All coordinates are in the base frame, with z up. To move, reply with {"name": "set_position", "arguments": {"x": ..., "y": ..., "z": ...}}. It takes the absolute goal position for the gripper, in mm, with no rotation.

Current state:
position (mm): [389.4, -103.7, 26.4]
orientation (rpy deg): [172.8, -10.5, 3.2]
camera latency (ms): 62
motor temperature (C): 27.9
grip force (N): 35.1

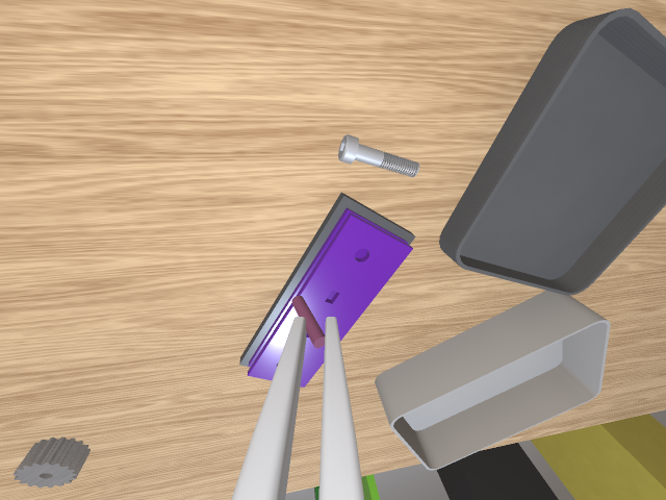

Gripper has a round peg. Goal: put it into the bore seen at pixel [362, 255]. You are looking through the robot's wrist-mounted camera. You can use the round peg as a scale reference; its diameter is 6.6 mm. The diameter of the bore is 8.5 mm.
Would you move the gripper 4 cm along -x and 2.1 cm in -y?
{"name": "set_position", "arguments": {"x": 349.4, "y": -124.7, "z": 26.4}}

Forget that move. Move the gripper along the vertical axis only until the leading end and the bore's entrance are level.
{"name": "set_position", "arguments": {"x": 389.4, "y": -103.7, "z": 19.1}}

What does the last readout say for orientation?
[172.8, -10.5, 3.2]
